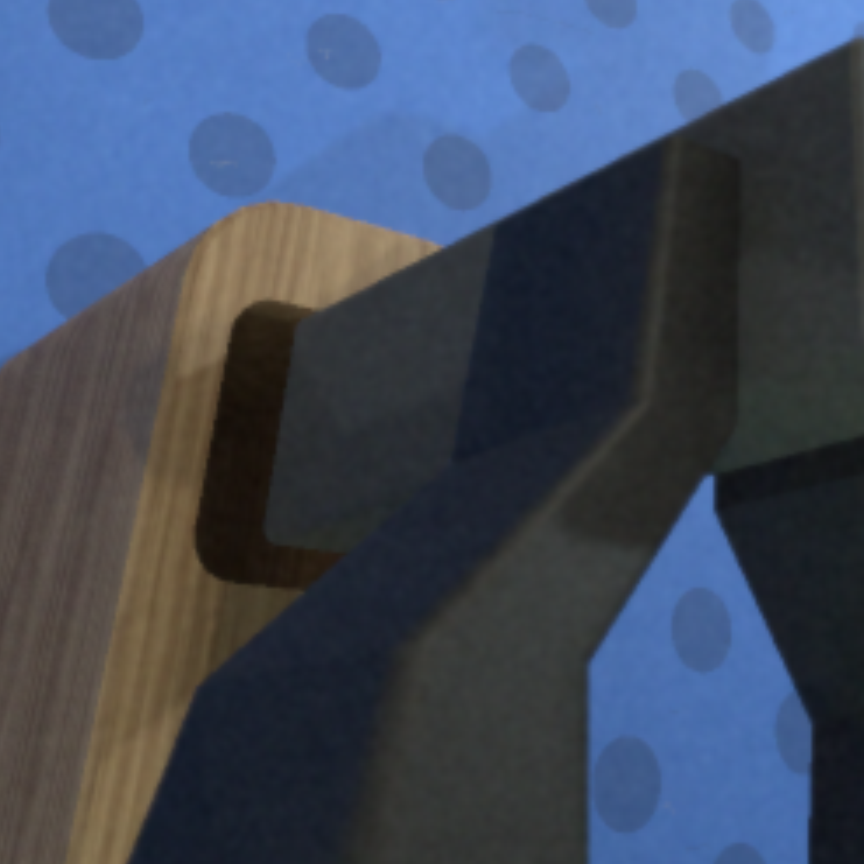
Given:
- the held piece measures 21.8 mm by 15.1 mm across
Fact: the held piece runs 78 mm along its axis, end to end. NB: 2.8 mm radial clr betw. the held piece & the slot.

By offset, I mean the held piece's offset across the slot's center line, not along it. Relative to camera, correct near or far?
Near

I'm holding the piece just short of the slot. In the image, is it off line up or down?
down

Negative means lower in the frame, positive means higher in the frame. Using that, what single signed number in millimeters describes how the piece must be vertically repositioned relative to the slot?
+0.7 mm
